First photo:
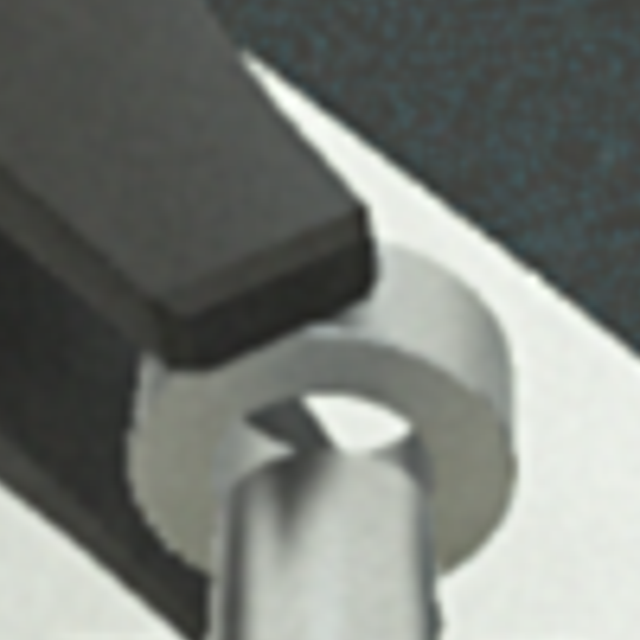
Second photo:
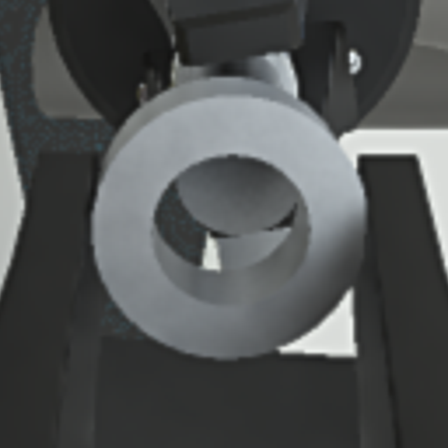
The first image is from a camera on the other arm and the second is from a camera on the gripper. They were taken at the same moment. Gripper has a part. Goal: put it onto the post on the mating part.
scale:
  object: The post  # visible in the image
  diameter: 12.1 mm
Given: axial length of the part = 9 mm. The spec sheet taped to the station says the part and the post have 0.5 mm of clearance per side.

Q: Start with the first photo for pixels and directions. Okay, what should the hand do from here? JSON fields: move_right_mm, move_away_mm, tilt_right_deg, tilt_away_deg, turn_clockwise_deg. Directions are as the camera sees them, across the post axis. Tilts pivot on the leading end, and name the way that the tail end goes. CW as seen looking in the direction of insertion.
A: {"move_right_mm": 0.2, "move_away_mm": -1.6, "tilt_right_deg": -2, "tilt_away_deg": 3, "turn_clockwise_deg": 0}
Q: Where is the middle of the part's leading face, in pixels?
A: (322, 478)
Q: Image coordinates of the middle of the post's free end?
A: (325, 531)
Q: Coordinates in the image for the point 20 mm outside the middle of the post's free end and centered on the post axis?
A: (328, 314)
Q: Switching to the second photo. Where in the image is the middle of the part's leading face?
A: (224, 201)
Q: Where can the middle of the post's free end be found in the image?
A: (240, 174)
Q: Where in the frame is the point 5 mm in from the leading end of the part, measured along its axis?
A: (228, 218)
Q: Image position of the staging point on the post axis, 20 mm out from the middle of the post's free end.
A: (246, 254)
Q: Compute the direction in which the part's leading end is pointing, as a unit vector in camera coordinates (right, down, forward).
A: [-0.07, -0.24, 0.97]
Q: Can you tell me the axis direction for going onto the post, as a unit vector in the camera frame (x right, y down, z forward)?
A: [-0.01, -0.29, 0.96]
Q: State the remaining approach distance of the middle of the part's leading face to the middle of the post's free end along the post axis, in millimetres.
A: 6.3 mm
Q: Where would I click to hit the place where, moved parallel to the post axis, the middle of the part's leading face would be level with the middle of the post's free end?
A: (223, 179)
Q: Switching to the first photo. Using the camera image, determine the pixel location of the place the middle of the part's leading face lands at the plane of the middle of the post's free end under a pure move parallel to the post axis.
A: (322, 552)
